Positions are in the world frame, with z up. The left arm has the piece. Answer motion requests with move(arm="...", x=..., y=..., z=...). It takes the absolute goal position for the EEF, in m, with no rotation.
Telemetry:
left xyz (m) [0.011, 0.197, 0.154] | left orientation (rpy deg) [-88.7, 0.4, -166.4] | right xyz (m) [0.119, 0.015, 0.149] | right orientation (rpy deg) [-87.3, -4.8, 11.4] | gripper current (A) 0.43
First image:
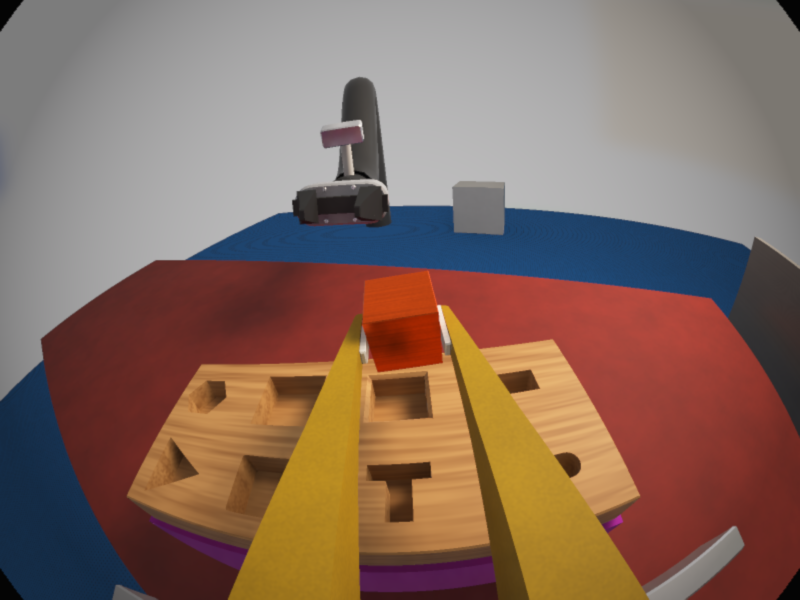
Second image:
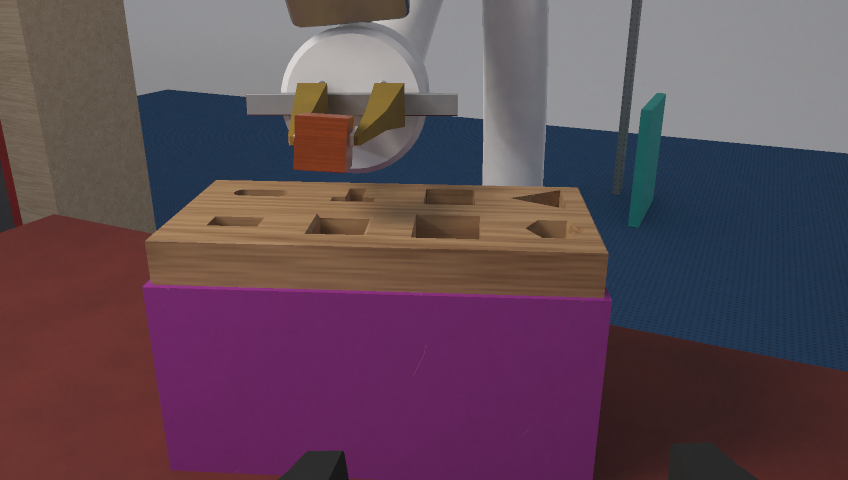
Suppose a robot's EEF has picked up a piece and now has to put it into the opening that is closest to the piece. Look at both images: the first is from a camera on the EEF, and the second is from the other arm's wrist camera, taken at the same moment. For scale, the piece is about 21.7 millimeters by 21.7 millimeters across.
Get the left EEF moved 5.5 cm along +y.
move(arm="left", x=0.011, y=0.252, z=0.154)
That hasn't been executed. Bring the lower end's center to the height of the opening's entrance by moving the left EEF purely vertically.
move(arm="left", x=0.011, y=0.197, z=0.128)
